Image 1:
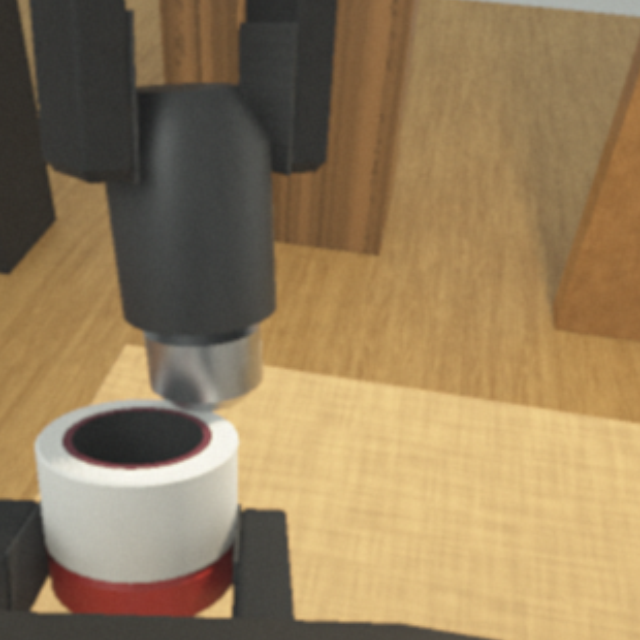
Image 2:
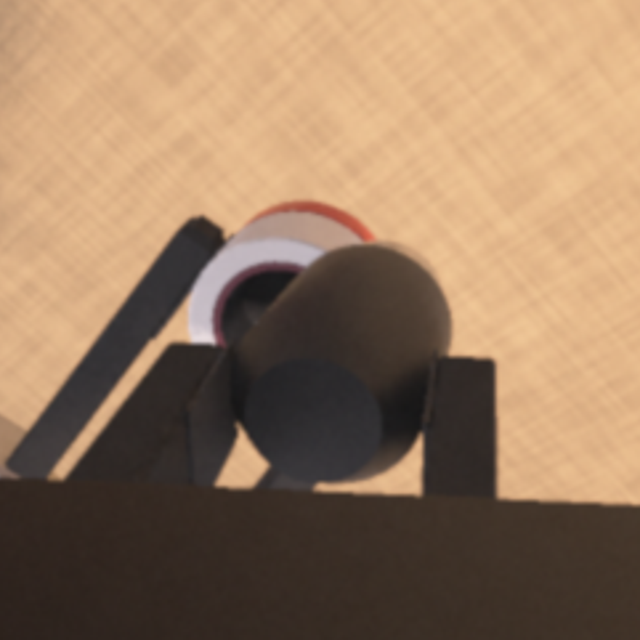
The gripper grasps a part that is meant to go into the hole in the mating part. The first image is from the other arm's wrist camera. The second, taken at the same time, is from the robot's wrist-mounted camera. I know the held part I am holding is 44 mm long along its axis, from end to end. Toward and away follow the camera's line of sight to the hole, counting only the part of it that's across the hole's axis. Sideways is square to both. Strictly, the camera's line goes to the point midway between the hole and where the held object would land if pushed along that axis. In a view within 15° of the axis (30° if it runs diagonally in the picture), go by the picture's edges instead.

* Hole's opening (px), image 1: [138, 436]
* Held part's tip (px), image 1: [208, 394]
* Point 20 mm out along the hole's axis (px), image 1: [131, 295]
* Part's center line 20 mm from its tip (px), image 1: [196, 268]
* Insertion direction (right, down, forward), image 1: [-0.04, 0.90, 0.44]
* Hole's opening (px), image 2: [282, 327]
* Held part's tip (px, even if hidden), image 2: [387, 293]
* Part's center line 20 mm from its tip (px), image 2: [359, 341]
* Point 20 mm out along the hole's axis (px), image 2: [252, 382]
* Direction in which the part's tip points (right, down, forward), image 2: [0.05, -0.33, 0.94]
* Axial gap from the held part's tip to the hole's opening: 0.7 mm
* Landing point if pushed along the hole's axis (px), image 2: [388, 291]
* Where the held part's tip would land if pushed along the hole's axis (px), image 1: [208, 398]

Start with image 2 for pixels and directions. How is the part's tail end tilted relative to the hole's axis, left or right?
Left

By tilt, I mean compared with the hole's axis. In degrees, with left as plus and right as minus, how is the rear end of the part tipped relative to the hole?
+5°

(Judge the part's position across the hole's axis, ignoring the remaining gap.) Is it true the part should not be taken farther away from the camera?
No

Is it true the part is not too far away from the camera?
Yes

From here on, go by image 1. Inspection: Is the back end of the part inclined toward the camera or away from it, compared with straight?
The back end is inclined 2° toward the camera.

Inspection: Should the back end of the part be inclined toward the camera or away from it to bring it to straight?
The back end should be inclined 2° away from the camera.

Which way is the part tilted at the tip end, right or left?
Right

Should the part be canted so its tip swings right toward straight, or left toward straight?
Left
